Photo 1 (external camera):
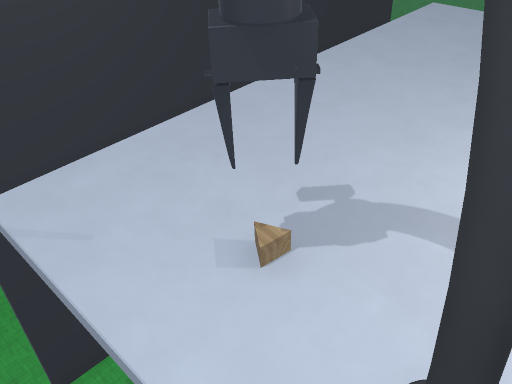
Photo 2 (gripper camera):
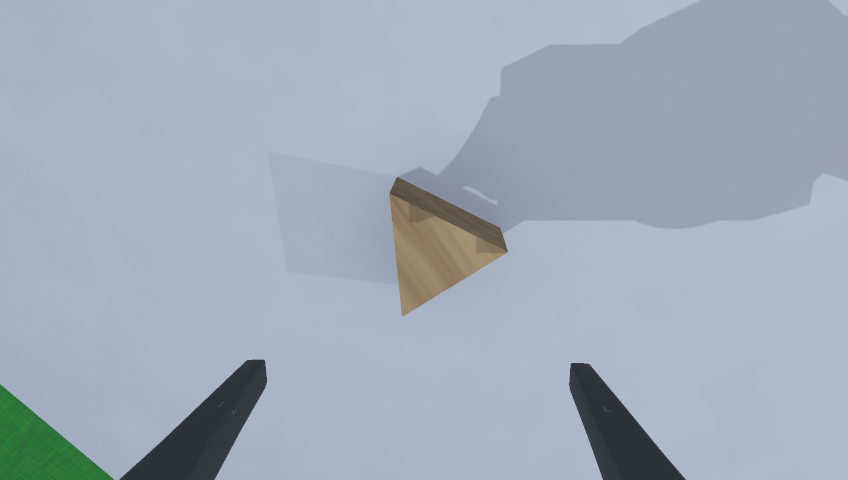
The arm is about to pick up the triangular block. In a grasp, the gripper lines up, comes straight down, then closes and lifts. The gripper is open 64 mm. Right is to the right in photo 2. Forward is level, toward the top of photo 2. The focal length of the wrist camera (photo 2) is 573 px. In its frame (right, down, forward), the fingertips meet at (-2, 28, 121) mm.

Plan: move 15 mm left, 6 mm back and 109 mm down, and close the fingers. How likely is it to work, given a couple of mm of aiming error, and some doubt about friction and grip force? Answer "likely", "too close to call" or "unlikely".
unlikely

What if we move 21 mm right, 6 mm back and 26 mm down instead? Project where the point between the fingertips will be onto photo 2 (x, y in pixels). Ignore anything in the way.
(502, 344)
